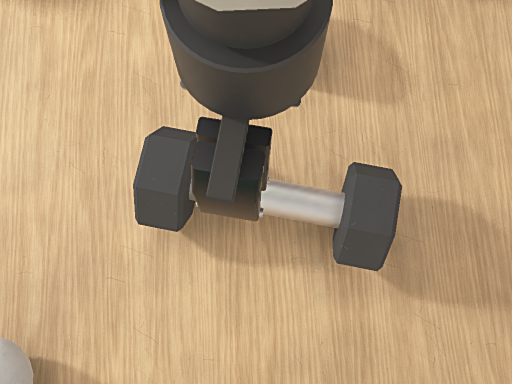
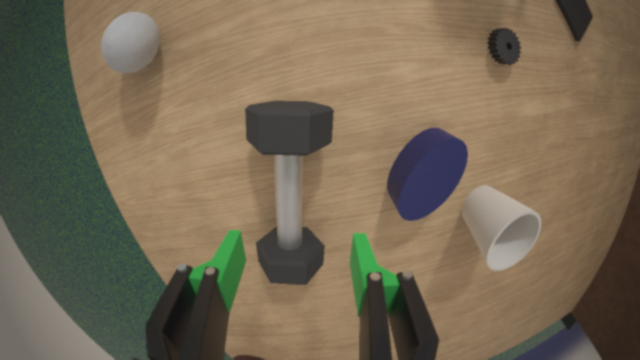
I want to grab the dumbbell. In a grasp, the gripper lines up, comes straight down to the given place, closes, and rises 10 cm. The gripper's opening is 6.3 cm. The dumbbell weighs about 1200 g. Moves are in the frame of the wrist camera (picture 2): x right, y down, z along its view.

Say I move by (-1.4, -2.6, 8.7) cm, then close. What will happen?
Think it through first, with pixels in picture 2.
Open fingertips: (256, 194) and (324, 195)
Their height above the table: 2.3 cm
Way in: clear.
The fingers overlap it by 2.0 cm from their tips.
Width at the pads: 2.4 cm
Once gripped, the pads press on it head-on.
Weight: about 1200 g
Center of mass: (288, 198), 0.1 cm horizontally from the middle of where it's gripped
The pads can hold that.
Answer: It's held firmly, and lifts cleanly.
